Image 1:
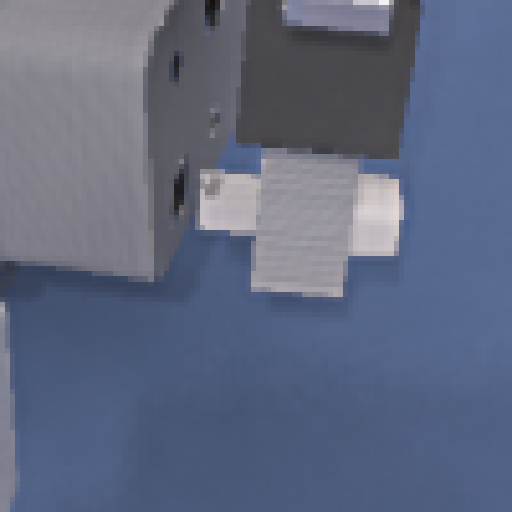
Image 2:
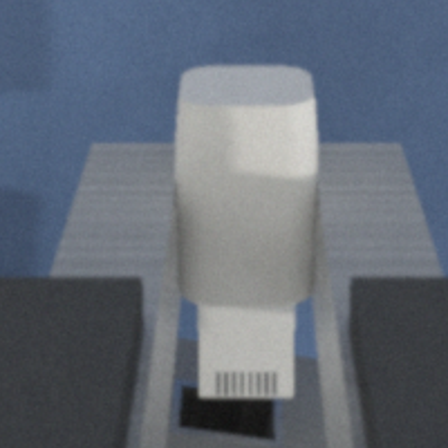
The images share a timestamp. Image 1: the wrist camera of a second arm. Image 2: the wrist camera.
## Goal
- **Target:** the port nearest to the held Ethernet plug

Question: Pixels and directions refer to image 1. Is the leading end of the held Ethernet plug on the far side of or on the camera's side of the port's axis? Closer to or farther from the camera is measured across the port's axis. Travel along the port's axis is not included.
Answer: Camera's side
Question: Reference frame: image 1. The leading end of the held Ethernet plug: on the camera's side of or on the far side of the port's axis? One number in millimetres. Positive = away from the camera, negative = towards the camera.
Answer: -1.0
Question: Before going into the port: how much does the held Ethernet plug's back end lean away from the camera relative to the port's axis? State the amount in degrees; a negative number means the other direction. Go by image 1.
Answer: +11
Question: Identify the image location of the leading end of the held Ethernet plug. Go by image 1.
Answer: (200, 199)
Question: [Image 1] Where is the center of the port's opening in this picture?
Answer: (179, 189)
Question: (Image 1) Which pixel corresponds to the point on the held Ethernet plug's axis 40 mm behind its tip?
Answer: (393, 217)
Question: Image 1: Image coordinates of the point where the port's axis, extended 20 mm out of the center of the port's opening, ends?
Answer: (273, 201)
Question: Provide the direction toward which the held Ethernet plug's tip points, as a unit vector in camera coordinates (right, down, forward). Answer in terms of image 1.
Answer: [-0.99, -0.10, -0.03]
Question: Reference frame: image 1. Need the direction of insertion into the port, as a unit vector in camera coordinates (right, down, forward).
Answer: [-0.98, -0.11, 0.16]
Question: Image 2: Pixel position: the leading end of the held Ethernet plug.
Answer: (246, 381)
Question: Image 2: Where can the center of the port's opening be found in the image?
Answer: (227, 412)
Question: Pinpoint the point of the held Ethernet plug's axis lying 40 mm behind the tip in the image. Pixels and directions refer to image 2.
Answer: (246, 90)
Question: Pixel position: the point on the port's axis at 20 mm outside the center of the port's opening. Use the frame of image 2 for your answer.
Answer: (255, 286)
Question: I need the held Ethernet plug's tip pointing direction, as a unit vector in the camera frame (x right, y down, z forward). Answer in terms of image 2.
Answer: [0.00, 0.95, 0.30]
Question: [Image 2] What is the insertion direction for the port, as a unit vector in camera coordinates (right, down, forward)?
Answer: [-0.18, 0.91, 0.37]
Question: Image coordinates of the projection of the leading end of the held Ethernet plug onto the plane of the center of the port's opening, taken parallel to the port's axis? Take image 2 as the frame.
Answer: (239, 411)
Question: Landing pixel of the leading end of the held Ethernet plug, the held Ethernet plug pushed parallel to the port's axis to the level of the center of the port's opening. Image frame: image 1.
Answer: (177, 196)
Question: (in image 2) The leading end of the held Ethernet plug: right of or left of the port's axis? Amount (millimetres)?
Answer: Right, 1.5 mm
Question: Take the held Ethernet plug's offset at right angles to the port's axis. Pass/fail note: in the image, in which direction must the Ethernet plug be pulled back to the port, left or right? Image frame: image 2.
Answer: Left
